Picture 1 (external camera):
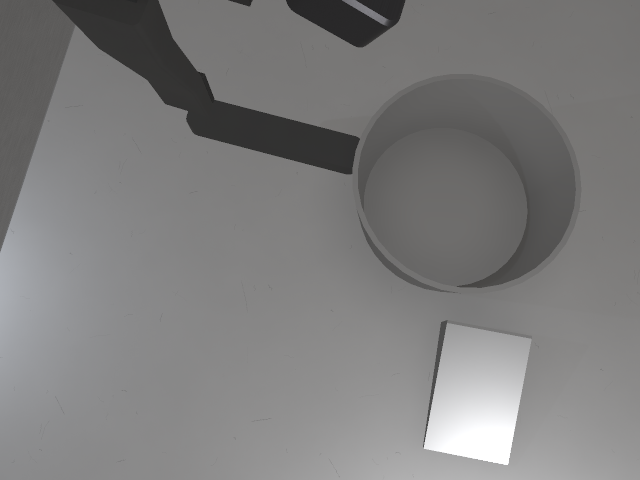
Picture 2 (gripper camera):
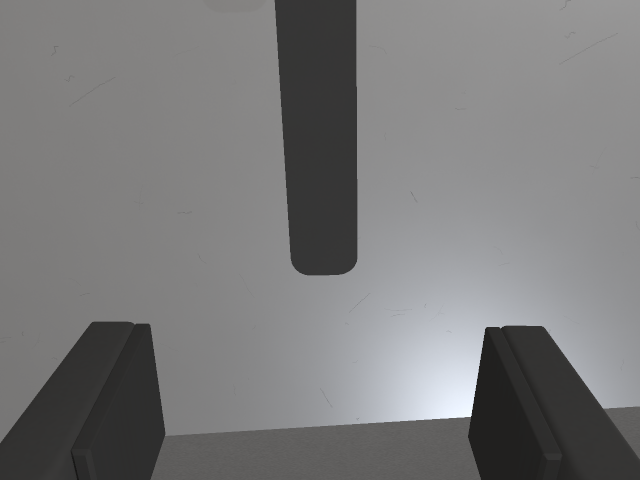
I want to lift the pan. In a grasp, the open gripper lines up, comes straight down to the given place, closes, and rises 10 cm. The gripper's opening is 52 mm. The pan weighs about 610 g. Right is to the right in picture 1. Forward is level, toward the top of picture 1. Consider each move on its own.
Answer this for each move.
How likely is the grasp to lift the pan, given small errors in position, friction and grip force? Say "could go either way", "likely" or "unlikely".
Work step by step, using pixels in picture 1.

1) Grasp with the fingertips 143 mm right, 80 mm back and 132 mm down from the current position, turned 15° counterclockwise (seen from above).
Open fingertips: (448, 291) and (448, 216)
Their height above the table: 23 mm
Way in: a finger hits the pan at (481, 287).
Answer: unlikely

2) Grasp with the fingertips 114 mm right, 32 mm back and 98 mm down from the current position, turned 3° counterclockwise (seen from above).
Open fingertips: (402, 208) and (420, 134)
Their height above the table: 57 mm
Way in: clear.
Between the pads: nothing. They close 18 mm to the side of it.
Answer: unlikely
